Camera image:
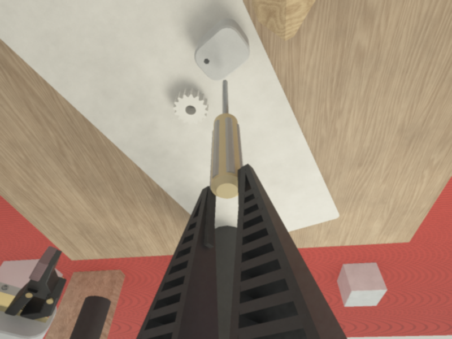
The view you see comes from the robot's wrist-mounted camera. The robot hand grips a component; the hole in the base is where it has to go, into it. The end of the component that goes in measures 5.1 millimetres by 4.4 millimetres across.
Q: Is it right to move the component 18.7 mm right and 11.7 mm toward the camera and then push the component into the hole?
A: No. That move goes the wrong way. Swing the component's rear end 4 deg away from the camera, pivoting on its tip. Shift the component 18.7 mm left and 11.7 mm toward the camera. Then push it straight in.
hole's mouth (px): [206, 61]
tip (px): [224, 81]
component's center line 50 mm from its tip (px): [225, 107]
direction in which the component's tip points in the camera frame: [-0.01, -0.64, 0.76]
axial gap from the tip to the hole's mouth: 12.6 mm
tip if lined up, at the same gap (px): [205, 67]
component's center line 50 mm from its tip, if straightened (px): [223, 111]
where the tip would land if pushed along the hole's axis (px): [225, 75]
